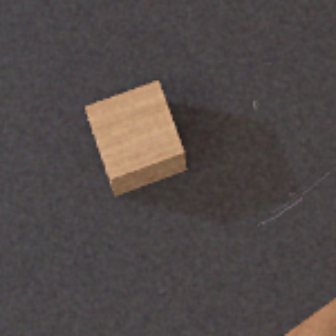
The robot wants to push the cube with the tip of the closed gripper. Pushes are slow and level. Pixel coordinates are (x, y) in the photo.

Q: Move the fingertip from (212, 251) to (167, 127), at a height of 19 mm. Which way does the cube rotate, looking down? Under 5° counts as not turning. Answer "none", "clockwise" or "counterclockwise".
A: counterclockwise
